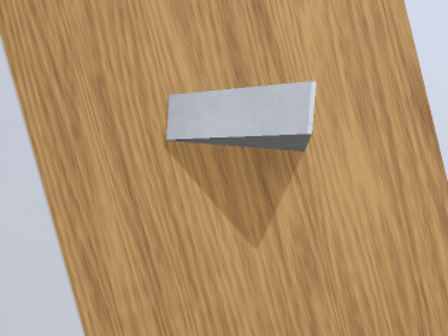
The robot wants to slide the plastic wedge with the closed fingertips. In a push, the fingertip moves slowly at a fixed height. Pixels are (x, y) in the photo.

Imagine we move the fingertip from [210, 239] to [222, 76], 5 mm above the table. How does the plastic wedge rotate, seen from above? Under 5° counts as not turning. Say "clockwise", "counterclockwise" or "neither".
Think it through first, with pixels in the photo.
In the photo, it goes mostly up.
The center of mass is at [257, 118]. Projected to the push's height, it's at [257, 123].
The push's line passes left of the center of mass.
Pushing up, left of the center of mass, turns it clockwise.
Answer: clockwise
